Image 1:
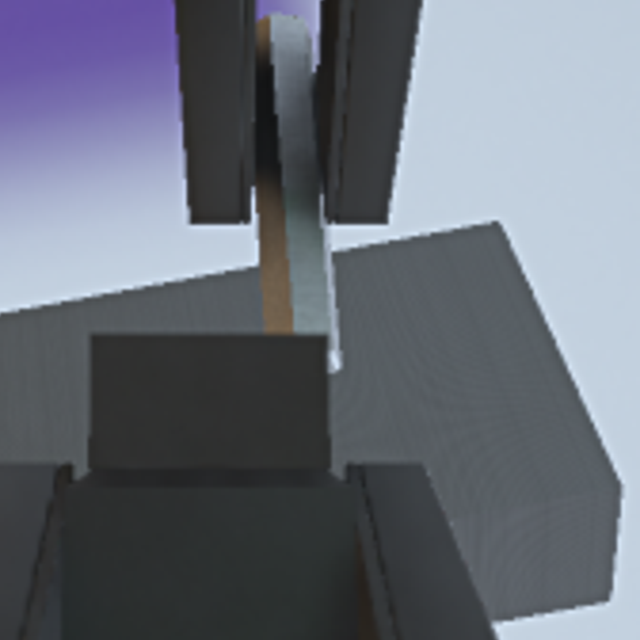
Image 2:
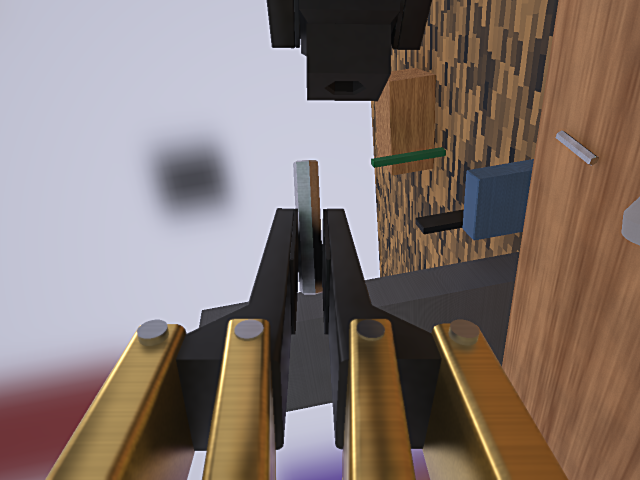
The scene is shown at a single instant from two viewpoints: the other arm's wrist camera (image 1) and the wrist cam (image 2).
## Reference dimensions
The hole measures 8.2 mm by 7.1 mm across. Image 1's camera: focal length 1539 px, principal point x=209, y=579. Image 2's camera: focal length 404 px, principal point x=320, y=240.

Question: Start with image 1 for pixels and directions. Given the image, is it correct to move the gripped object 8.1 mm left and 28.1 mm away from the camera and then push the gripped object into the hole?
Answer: Not yet. That move goes the wrong way. Tilt the gripped object's back end 3 deg right and 6 deg towards the camera, pivoting on its tip. Roll it 14 deg clockwise, as seen from its back end. Move the gripped object 8.1 mm left and 28.1 mm towards the camera. Then push it straight in.
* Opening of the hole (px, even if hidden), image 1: x=209, y=371
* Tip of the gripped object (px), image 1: x=304, y=369
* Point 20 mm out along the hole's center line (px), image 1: x=209, y=134
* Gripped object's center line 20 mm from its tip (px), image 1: x=290, y=188
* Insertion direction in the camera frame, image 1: [0.00, 0.98, -0.22]
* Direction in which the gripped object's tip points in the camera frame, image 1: [0.05, 0.95, -0.32]
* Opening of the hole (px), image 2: x=345, y=88
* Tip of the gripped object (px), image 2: x=305, y=161
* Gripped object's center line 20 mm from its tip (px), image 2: x=308, y=229
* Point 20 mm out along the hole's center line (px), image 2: x=345, y=178
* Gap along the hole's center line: 10.6 mm
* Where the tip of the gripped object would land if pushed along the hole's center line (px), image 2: x=305, y=124
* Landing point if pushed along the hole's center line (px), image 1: x=306, y=475
